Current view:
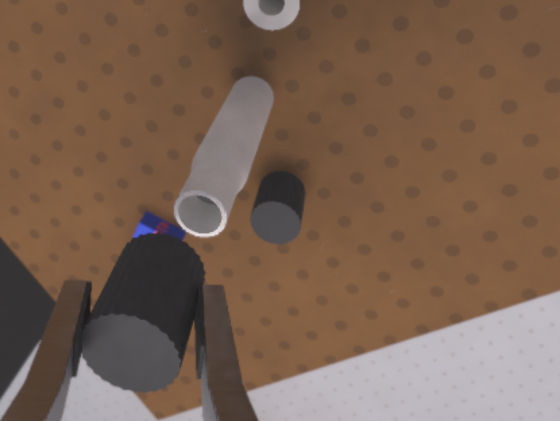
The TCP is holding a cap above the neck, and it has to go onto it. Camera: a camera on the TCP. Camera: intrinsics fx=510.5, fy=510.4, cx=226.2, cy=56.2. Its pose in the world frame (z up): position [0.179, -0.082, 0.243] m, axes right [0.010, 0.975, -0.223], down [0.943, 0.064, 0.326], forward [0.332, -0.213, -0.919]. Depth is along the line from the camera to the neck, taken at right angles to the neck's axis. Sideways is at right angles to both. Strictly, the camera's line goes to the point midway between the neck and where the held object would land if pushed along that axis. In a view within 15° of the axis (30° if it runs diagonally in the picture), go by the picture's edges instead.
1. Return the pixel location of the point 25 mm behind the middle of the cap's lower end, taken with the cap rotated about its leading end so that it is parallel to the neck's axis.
(128, 339)
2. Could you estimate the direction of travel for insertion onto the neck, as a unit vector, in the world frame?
[0.00, 0.00, -1.00]
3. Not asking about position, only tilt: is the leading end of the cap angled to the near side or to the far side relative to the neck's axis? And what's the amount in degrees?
0 degrees
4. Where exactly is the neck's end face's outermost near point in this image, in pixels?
(209, 194)
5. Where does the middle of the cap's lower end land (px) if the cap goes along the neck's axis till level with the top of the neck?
(189, 211)
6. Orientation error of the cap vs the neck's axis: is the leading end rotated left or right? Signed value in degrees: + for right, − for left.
-3
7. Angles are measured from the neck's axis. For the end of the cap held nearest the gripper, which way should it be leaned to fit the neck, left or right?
left
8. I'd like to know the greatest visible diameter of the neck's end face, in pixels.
55 px
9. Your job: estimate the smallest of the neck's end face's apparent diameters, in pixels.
44 px
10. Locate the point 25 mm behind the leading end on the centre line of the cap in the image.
(134, 341)
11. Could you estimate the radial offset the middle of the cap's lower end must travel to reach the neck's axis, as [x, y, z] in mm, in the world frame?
[0.6, 3.6, 0.0]
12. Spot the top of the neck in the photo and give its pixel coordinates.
(199, 214)
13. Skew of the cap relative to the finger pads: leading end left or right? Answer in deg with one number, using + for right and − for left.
14
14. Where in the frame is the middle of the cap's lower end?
(162, 268)
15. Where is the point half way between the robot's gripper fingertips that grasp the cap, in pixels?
(144, 298)
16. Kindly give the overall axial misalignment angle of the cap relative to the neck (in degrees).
3 degrees
